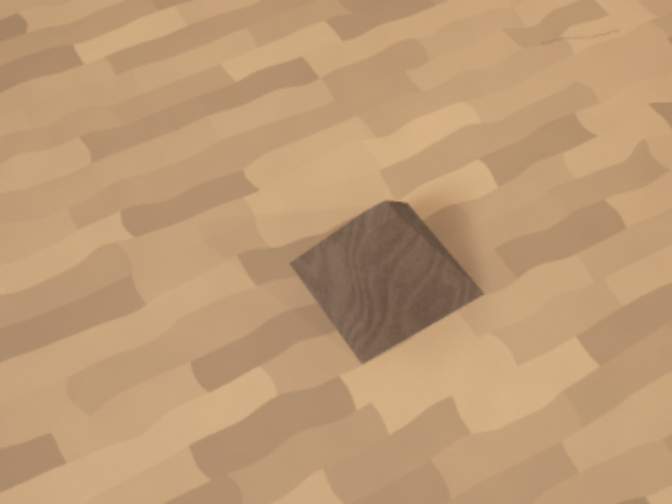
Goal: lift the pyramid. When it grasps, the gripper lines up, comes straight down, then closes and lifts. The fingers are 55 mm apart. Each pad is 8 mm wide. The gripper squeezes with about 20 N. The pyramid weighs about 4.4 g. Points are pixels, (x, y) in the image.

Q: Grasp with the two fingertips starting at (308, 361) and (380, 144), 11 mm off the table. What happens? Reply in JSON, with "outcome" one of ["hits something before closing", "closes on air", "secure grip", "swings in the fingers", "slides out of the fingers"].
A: {"outcome": "slides out of the fingers"}
